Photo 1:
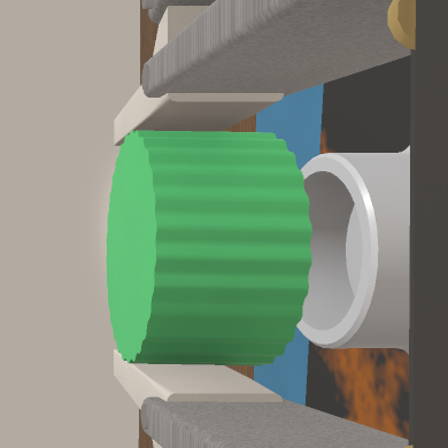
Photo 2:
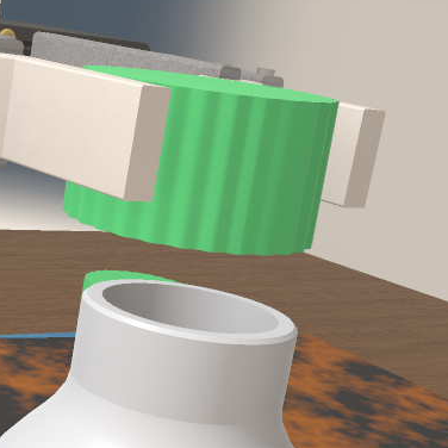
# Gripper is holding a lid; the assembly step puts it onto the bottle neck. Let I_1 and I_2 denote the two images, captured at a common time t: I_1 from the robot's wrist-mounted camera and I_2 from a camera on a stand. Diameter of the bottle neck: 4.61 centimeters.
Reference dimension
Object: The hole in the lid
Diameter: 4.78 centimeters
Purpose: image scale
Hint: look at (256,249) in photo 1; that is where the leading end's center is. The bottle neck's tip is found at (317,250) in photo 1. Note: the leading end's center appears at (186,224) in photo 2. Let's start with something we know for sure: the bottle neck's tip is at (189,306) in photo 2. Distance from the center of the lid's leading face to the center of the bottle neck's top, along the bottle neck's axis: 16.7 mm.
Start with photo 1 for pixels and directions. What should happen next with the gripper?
Move the lid 5 mm away from the viewer. Then guide it straight on.

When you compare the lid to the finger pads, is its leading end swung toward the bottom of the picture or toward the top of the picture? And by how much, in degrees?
1° down
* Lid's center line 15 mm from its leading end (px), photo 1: (191,247)
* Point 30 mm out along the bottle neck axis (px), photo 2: (214,167)
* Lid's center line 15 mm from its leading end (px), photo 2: (197,154)
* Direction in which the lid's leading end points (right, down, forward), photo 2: [-0.13, 0.96, 0.25]
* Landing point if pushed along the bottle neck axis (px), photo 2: (172,300)
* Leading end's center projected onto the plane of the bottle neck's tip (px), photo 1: (328,248)
